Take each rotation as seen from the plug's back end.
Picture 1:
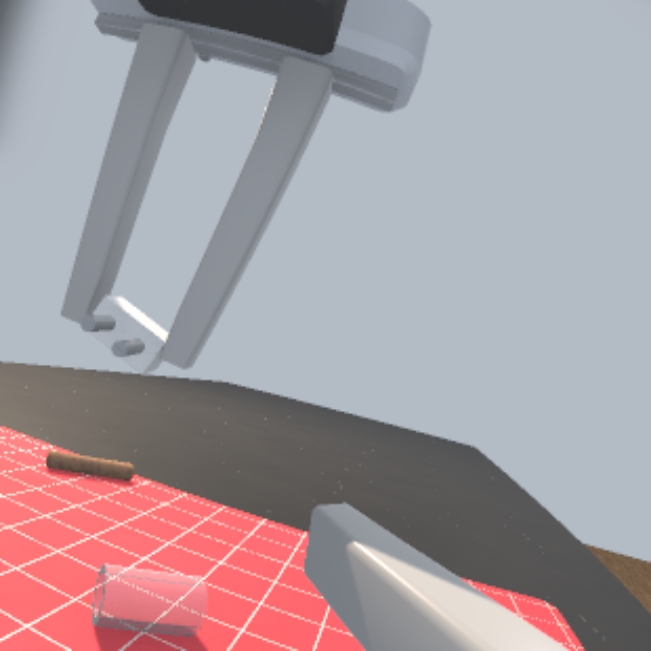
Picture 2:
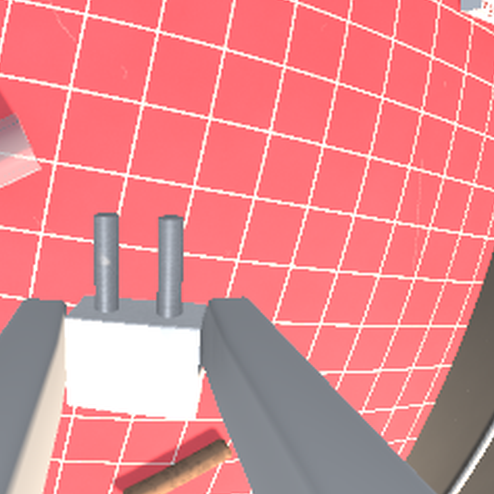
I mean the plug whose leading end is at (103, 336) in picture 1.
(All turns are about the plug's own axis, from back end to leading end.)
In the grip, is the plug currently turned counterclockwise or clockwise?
counterclockwise
